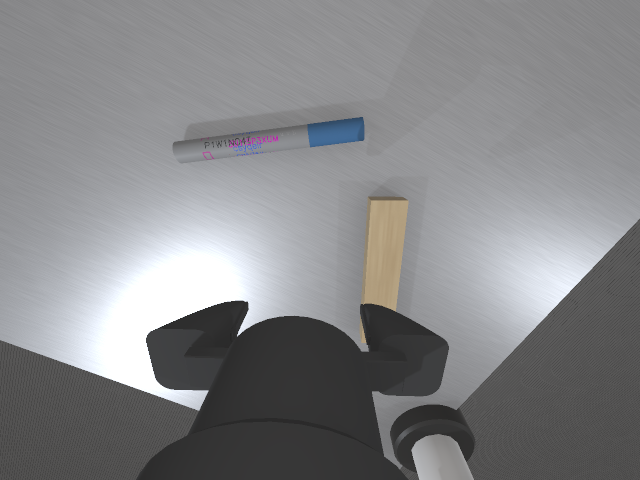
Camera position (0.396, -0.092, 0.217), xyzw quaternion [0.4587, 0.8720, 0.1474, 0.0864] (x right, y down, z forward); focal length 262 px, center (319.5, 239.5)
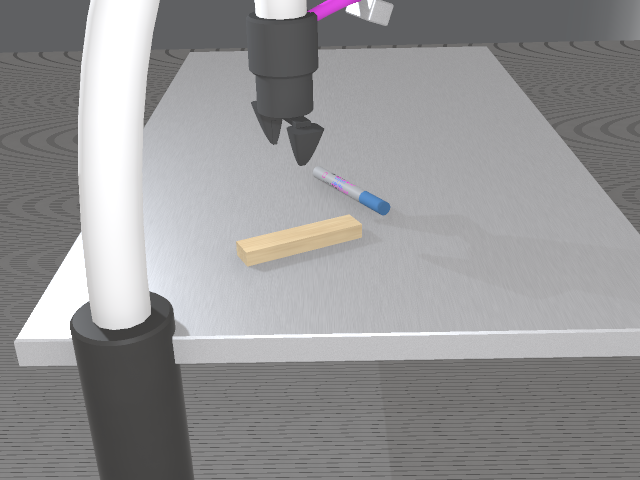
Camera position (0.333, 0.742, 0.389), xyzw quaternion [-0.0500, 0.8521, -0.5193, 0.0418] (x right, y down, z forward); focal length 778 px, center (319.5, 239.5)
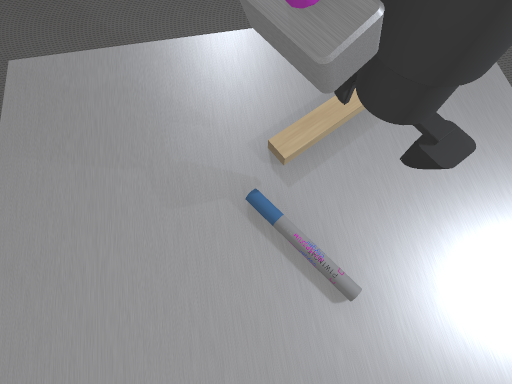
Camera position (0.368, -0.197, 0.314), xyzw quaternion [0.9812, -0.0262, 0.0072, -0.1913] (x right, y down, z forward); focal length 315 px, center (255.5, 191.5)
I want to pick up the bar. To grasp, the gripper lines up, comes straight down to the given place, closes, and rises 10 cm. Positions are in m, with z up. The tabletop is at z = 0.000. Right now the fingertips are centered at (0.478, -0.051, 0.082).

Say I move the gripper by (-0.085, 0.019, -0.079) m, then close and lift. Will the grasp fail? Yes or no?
Yes
